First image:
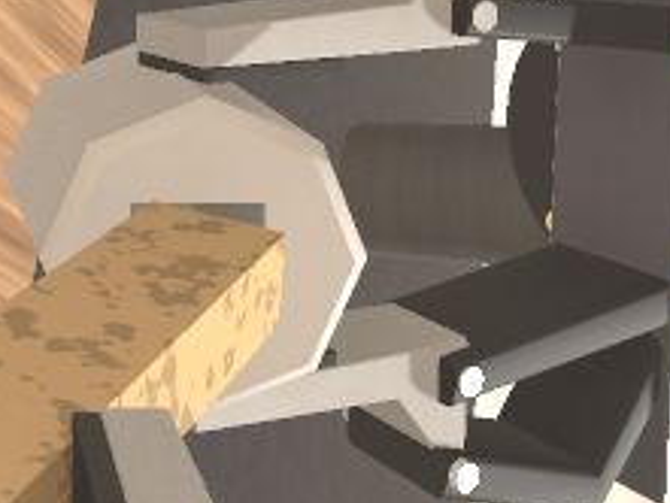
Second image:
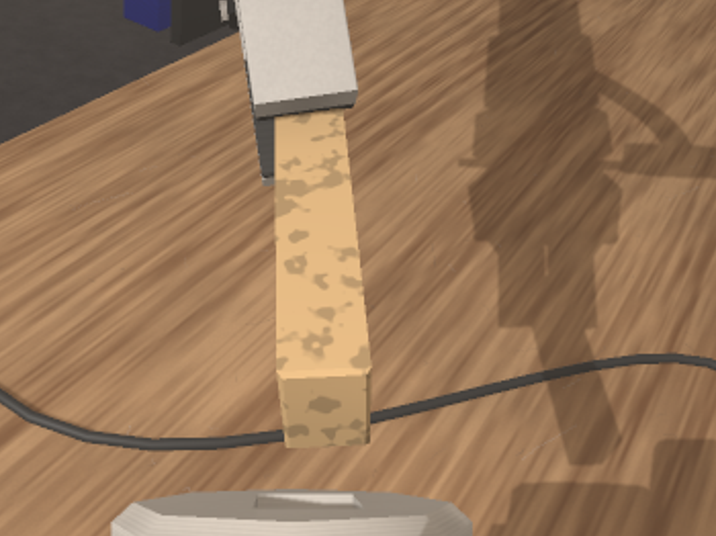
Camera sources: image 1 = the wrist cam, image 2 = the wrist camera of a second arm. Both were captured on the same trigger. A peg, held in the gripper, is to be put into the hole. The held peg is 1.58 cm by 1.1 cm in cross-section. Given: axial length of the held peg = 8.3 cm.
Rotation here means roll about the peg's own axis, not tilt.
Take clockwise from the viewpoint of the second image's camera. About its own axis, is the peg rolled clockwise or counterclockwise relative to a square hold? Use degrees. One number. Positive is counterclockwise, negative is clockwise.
3
